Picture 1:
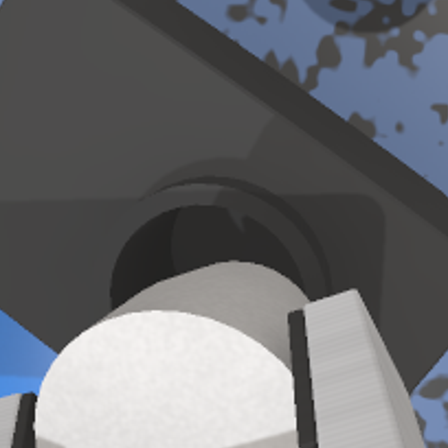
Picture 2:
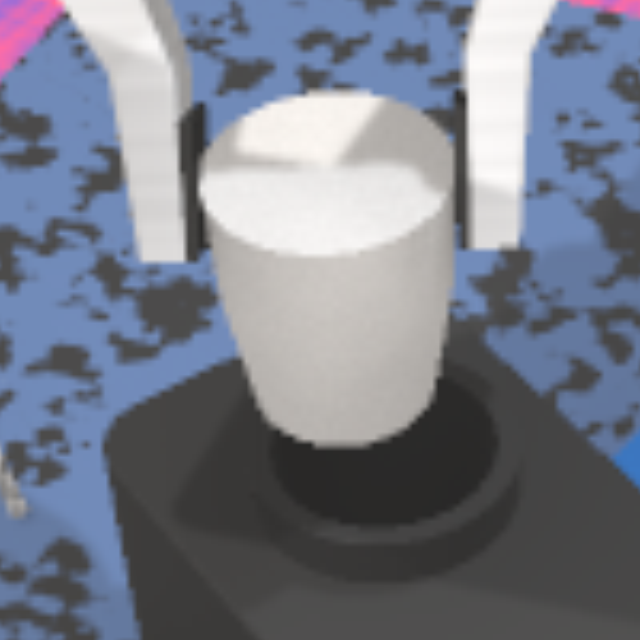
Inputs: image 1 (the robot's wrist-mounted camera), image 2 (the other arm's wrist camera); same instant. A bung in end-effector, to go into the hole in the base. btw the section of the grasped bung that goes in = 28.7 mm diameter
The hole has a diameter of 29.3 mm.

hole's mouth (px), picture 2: [383, 444]
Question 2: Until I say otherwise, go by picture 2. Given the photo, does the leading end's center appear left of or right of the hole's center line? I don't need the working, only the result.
left
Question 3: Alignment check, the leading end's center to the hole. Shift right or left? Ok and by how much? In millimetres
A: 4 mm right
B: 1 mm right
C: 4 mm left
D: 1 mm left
A
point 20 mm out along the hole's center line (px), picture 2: [374, 327]
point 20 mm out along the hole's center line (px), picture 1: [168, 351]
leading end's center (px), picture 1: [239, 342]
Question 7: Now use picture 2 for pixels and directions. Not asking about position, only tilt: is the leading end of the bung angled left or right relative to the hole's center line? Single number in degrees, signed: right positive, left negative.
0
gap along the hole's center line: 6 mm
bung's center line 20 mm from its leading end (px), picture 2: [334, 261]
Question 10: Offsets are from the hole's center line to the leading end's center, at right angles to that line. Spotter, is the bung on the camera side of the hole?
No
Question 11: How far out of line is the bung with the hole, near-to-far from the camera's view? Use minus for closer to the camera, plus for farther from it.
+6 mm
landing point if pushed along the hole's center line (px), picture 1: [247, 327]
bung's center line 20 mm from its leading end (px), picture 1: [205, 400]
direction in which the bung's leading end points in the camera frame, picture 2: [0.07, 0.65, 0.75]
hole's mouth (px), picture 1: [205, 304]
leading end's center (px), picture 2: [345, 382]
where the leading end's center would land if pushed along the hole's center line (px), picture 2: [348, 417]
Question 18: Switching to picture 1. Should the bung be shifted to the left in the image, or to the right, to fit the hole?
It should be shifted to the left.
